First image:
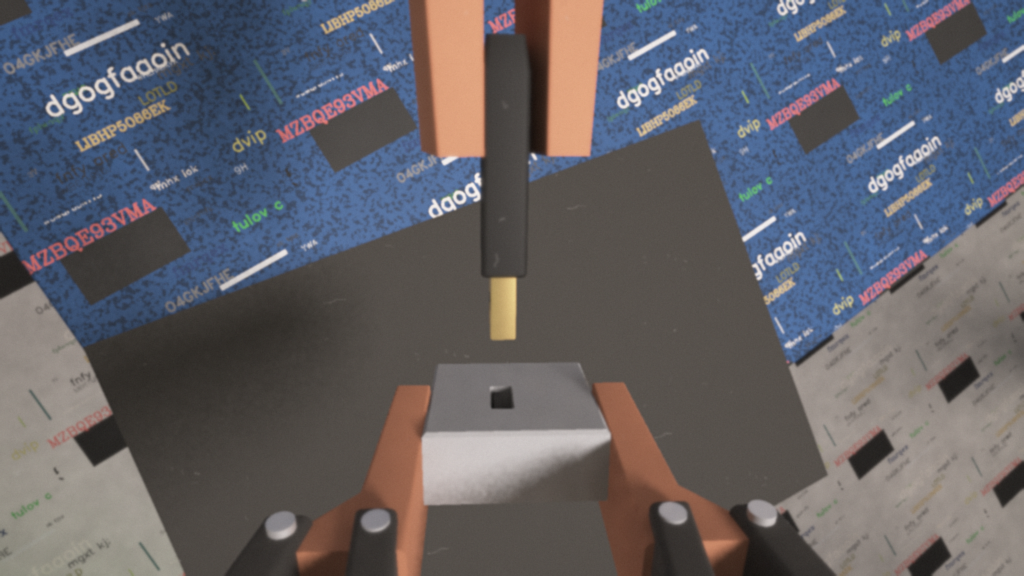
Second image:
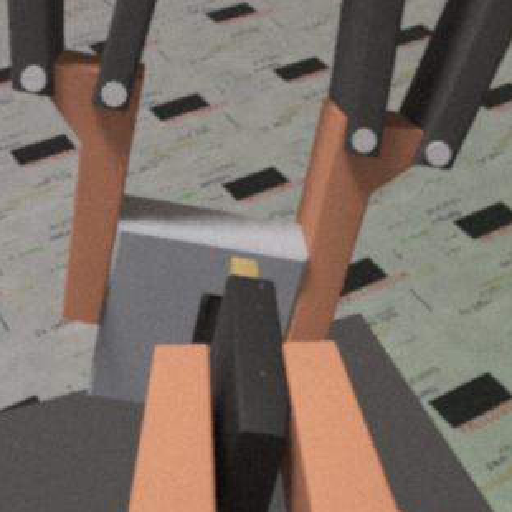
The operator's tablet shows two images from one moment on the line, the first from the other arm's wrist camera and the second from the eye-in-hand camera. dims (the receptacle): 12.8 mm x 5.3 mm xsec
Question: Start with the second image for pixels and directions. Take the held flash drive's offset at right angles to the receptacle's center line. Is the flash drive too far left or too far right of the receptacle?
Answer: right

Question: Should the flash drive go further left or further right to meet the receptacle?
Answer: left

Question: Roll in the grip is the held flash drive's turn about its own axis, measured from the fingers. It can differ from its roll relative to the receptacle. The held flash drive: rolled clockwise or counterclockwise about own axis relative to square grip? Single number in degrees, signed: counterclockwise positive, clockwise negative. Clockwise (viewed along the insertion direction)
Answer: -12

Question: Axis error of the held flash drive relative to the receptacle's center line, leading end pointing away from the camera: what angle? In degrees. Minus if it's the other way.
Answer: 0

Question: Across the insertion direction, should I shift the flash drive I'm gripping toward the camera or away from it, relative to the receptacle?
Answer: I should shift it away from the camera.

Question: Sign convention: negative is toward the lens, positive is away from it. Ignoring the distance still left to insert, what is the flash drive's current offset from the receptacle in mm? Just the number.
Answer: -19.7

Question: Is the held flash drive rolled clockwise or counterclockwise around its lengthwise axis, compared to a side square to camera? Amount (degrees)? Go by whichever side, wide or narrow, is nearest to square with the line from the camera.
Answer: Clockwise, 16°
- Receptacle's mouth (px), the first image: (501, 397)
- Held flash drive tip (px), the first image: (501, 330)
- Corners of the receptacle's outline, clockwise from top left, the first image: (489, 386), (511, 386), (514, 408), (490, 409)
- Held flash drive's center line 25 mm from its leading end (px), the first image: (502, 196)
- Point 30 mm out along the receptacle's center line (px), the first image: (502, 269)
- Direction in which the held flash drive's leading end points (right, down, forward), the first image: [-0.01, 0.97, 0.24]
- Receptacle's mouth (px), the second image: (208, 321)
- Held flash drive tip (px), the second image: (237, 288)
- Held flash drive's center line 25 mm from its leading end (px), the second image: (243, 366)
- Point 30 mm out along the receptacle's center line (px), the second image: (211, 408)
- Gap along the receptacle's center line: 22.6 mm
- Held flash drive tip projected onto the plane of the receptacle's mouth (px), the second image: (232, 232)
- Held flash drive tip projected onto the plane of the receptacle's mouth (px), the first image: (501, 439)
